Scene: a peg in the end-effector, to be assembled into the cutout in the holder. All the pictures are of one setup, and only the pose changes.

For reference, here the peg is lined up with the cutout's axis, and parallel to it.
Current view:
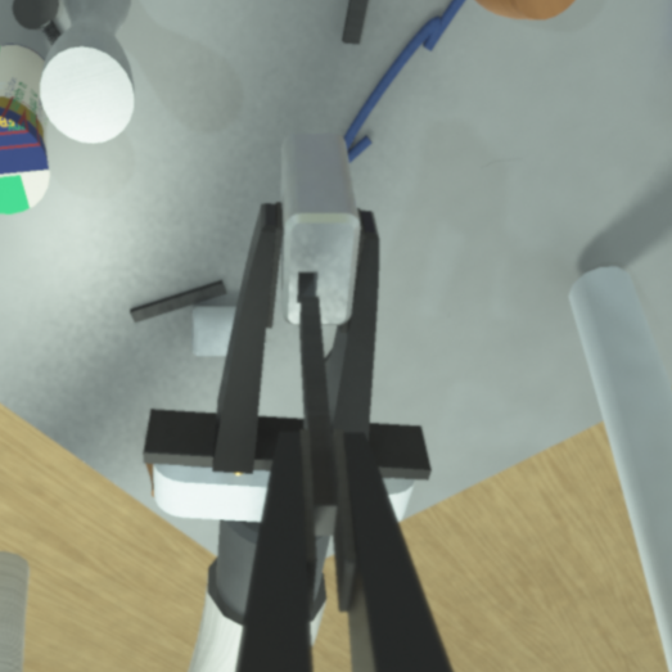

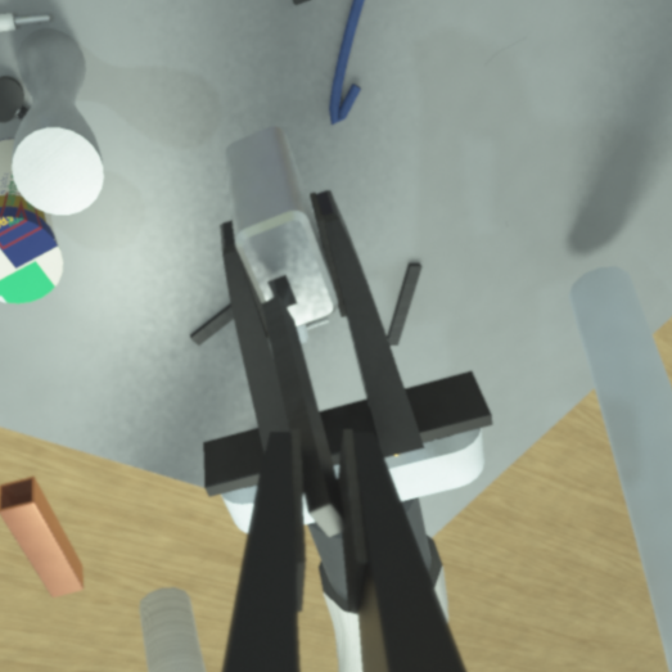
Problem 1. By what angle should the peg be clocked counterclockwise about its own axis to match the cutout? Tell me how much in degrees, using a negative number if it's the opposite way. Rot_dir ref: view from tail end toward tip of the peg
-8.3

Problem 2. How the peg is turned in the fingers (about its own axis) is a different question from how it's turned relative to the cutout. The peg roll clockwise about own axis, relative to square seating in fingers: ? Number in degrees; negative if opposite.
-28.8

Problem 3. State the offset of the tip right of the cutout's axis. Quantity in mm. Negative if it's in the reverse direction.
-1.9
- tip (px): (278, 311)
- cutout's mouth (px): (282, 292)

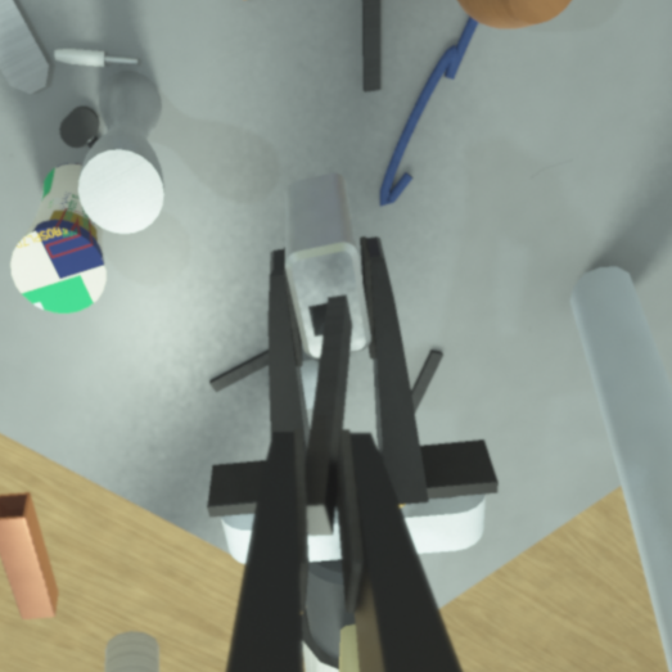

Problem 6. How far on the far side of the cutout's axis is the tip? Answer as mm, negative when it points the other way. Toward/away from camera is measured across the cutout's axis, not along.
-8.3

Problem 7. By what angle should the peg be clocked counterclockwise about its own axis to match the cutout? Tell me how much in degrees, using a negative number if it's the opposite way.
-0.9

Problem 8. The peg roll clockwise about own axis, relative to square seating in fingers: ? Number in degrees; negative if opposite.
-14.4

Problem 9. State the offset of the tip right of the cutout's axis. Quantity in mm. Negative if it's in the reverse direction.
5.4
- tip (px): (340, 310)
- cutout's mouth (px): (320, 320)

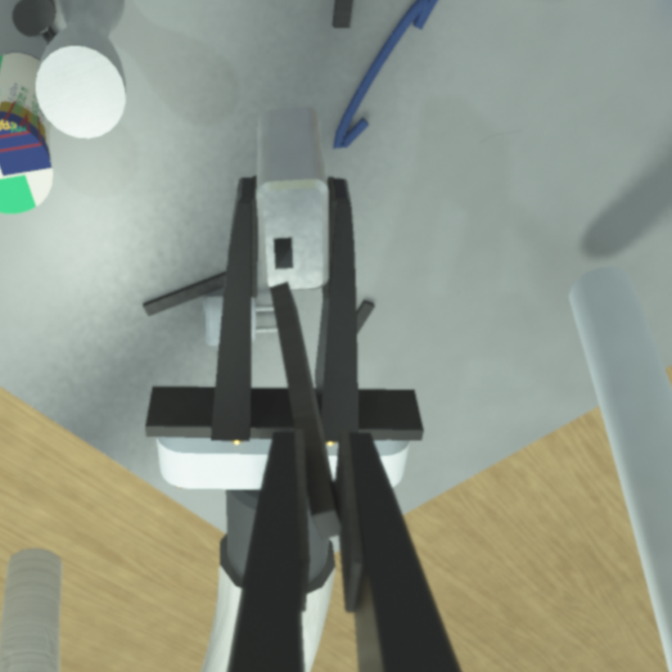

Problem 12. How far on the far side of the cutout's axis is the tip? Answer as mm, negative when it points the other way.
-3.4

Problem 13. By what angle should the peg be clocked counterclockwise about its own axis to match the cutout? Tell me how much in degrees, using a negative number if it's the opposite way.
-13.2

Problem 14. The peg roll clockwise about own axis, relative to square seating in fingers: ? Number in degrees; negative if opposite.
-16.8

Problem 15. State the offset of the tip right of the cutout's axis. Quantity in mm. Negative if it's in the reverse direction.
-0.3
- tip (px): (283, 297)
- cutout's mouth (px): (283, 253)

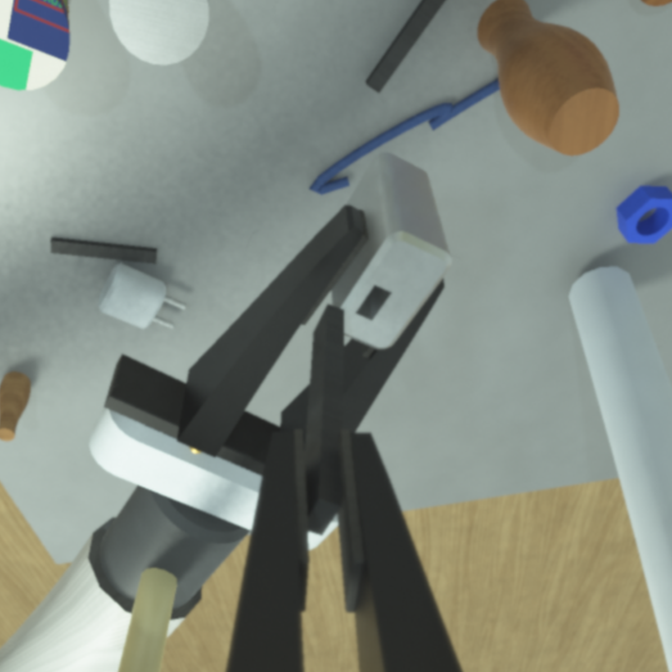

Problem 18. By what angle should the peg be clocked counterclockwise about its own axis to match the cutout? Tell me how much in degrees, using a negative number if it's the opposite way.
-5.8

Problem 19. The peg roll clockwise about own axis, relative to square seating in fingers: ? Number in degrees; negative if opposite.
19.8

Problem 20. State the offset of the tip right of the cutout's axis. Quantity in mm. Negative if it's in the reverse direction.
-11.9
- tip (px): (328, 320)
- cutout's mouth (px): (373, 303)
